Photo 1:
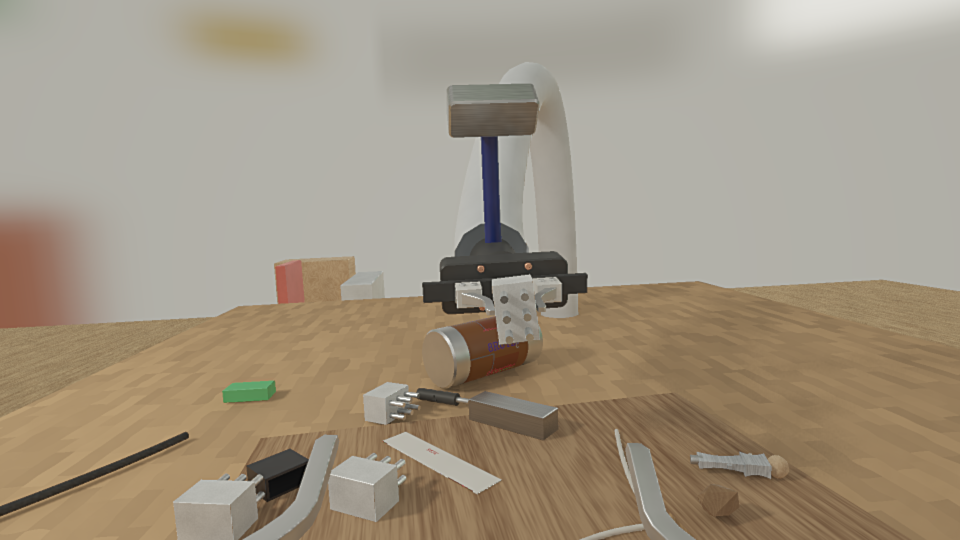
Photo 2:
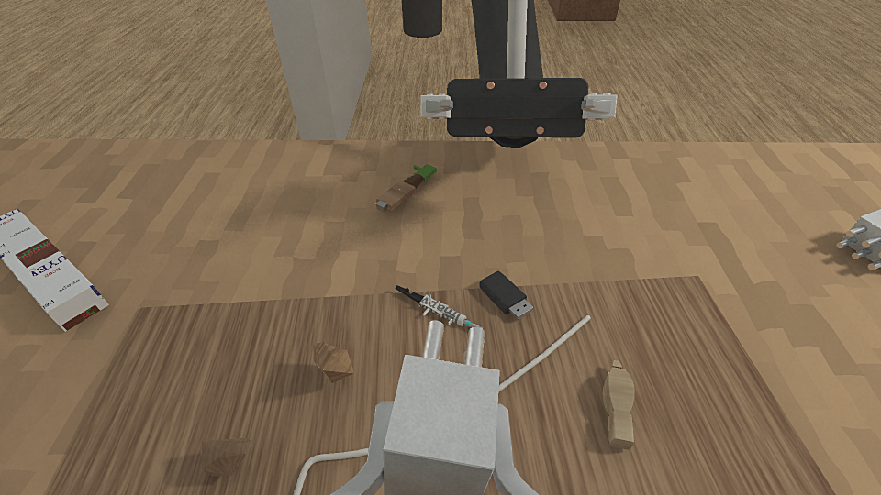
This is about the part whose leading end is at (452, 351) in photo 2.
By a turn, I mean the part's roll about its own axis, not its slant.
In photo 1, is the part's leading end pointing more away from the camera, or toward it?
Toward
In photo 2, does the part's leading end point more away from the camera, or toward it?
Away
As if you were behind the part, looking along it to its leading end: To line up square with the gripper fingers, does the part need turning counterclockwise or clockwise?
Counterclockwise
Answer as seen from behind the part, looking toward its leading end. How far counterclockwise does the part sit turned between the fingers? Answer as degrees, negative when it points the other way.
-5
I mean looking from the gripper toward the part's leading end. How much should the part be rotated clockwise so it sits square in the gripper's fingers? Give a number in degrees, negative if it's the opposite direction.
-5
